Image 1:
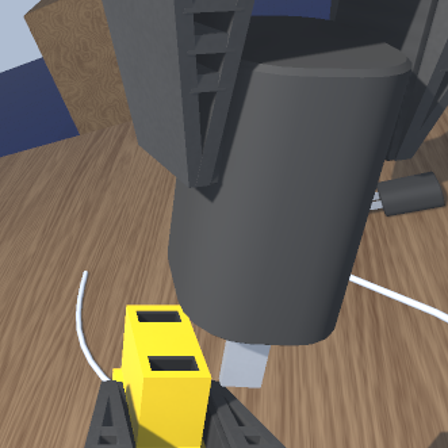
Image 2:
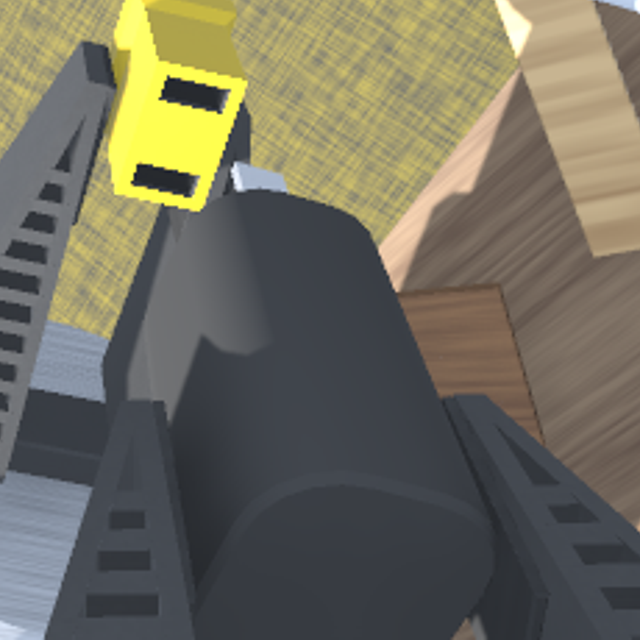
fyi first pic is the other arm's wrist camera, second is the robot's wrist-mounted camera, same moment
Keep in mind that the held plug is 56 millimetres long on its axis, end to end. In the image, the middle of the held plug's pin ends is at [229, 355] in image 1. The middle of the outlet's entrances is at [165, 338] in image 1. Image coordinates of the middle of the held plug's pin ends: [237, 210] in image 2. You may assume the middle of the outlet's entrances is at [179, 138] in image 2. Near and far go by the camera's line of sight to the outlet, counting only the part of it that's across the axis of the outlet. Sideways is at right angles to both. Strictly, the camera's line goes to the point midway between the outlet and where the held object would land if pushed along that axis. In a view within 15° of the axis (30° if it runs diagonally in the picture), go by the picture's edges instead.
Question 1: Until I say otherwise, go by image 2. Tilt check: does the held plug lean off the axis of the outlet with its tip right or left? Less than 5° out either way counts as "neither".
neither
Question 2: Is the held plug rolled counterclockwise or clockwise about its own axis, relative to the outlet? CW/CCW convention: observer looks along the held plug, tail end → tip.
Clockwise
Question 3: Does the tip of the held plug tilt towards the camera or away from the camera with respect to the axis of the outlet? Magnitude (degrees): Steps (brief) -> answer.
If it were straight, the held plug would be seen about 35° from end-on
It's seen about 37° from end-on
Its tail end leans 37 - 35 = 2° away from the camera, so its tip points towards the camera
Final answer: Towards, 2°
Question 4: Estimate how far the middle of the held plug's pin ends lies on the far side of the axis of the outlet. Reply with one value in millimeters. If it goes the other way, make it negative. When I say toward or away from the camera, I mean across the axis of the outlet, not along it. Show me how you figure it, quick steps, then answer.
Image 2: tip at [237, 210], outlet at [179, 138]
Image 1: tip at [229, 355], outlet at [165, 338]
Let g be the gap along the axis, d the offset away from image 2's camera, and s the offset to the right in image 2
s ≈ 4.5 mm
In image 2 it looks 10.5 mm out along the axis: 0.51 g + 0.86 d - 0.02 s = 10.5
In image 1 it looks -0.8 mm out along the axis: 0.77 g - 0.44 d + 0.47 s = -0.8
Solving: g = 2.4 mm, d = 10.9 mm
Final answer: 10.9
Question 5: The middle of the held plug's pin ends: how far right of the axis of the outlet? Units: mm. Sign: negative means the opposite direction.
4.5
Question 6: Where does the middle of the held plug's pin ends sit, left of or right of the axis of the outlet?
Right
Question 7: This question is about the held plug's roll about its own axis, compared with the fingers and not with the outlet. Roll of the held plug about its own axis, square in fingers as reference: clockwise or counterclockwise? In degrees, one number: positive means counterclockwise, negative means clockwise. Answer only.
-19
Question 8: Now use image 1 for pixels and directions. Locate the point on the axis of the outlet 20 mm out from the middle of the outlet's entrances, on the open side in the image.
[176, 246]
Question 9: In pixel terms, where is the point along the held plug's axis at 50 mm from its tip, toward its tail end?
[284, 79]
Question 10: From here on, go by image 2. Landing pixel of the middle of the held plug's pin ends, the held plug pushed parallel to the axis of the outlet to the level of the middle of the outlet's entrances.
[233, 200]
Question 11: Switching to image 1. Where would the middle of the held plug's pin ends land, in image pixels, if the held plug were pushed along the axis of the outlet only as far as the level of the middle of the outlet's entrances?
[227, 366]
